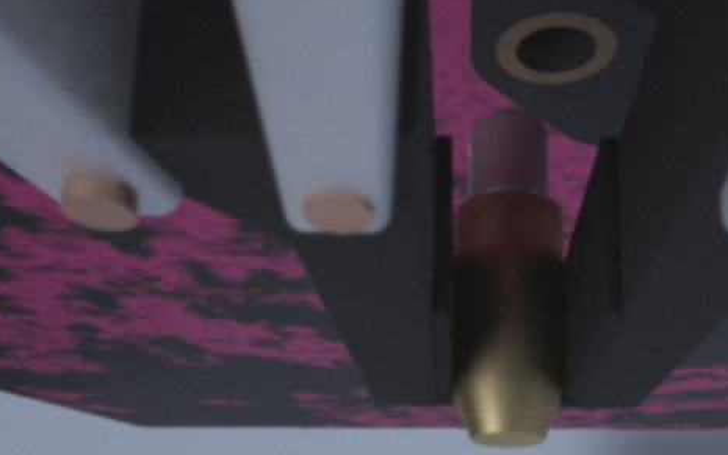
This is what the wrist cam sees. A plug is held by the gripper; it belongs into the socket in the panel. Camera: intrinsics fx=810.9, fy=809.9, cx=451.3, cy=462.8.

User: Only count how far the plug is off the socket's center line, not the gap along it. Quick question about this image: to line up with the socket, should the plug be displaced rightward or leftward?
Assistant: It should be displaced rightward.
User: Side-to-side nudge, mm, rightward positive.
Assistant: 6 mm
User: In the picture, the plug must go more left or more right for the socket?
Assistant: More right
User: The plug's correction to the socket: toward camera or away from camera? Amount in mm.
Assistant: Toward camera, 1 mm.
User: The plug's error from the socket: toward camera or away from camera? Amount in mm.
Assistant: Away from camera, 1 mm.
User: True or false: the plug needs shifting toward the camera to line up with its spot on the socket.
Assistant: True
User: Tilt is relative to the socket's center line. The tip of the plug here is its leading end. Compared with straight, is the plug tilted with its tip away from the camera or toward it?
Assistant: It's tilted with its tip away from the camera.
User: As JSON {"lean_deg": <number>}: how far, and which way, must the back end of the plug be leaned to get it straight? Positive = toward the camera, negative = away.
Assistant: {"lean_deg": -6}
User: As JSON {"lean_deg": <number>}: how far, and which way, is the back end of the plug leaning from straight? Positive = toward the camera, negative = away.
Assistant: {"lean_deg": 6}
